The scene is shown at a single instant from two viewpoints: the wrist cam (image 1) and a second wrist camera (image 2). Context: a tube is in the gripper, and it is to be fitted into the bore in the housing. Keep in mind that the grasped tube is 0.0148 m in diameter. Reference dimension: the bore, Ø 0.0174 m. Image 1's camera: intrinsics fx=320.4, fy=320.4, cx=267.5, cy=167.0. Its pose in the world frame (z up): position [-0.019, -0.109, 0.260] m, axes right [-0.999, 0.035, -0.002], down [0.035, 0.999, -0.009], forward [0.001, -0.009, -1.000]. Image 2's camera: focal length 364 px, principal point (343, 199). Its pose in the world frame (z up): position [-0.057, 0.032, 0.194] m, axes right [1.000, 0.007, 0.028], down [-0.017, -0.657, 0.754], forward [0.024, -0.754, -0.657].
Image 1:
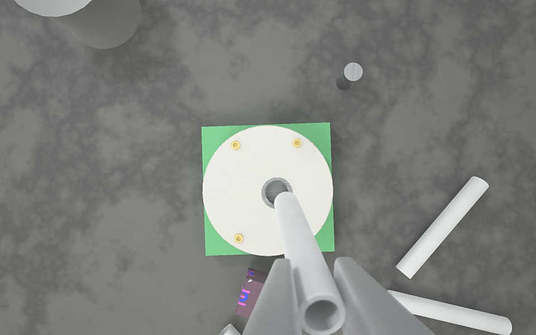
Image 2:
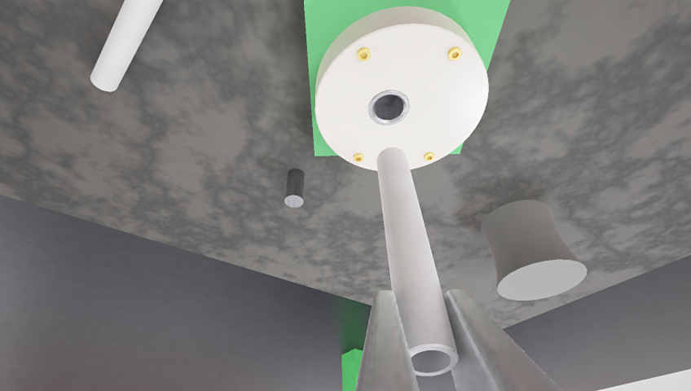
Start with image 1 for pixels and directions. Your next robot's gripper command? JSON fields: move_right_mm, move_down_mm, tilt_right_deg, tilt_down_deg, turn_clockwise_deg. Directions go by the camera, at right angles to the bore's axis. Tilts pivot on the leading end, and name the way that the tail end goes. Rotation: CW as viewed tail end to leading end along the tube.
{"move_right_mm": -4.3, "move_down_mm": -2.8, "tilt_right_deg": -3, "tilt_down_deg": -13, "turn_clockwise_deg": 0}
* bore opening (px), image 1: (277, 193)
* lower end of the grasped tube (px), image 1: (286, 203)
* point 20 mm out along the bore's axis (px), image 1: (277, 195)
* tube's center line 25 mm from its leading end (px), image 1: (291, 218)
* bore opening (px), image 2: (389, 109)
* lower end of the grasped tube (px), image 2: (391, 160)
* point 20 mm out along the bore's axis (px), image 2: (393, 130)
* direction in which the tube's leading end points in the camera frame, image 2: [0.01, -0.59, 0.81]
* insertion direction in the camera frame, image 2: [-0.03, -0.75, 0.66]
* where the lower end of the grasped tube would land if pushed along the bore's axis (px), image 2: (382, 105)
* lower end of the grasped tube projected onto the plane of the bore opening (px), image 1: (282, 196)
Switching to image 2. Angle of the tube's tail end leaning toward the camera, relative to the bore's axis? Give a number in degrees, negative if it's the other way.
13
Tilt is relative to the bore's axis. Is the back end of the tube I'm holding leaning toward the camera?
Yes.
